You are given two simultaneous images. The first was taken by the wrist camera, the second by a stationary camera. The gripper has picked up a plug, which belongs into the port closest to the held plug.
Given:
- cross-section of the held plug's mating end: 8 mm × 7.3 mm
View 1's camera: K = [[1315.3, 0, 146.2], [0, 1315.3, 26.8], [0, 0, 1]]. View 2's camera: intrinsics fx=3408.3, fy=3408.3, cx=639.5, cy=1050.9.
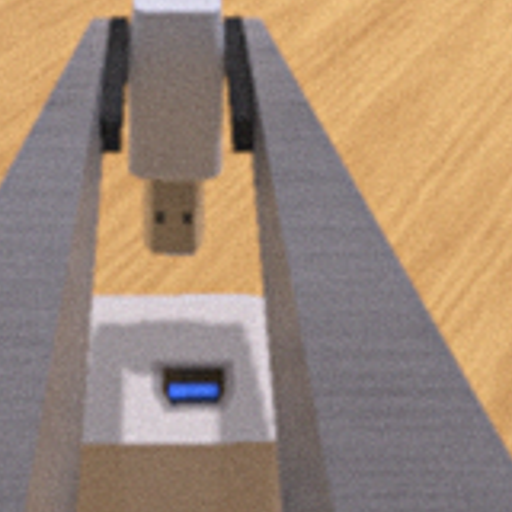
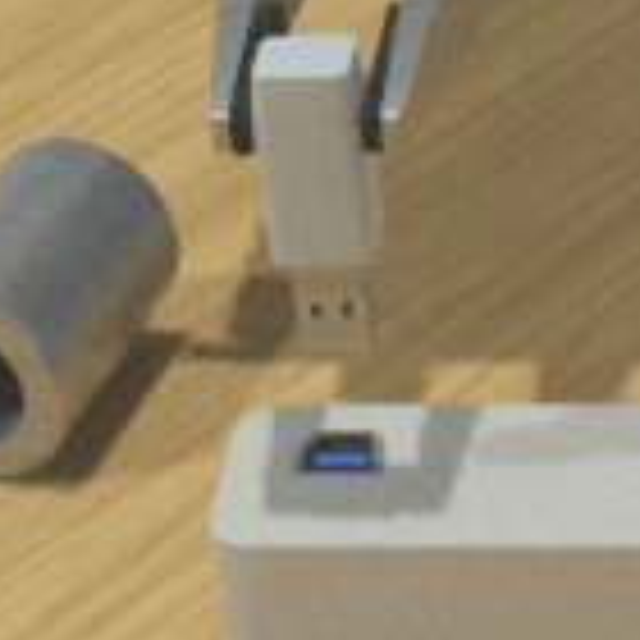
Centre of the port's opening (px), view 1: (193, 385)
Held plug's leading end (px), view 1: (173, 241)
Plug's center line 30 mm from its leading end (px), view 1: (176, 30)
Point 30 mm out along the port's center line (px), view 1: (193, 191)
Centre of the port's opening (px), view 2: (340, 452)
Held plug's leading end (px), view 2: (341, 337)
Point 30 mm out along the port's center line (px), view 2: (316, 224)
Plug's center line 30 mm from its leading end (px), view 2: (309, 95)
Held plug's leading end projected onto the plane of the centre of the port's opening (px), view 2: (355, 479)
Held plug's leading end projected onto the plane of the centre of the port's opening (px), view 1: (174, 357)

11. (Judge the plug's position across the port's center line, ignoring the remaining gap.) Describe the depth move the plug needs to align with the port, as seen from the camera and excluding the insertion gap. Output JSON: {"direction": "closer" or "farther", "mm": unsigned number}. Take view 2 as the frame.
{"direction": "farther", "mm": 6.2}

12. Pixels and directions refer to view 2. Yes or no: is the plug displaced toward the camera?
Yes

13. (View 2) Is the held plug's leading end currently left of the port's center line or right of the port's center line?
Right

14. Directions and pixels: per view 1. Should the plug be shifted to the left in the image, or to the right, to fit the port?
It should be shifted to the right.
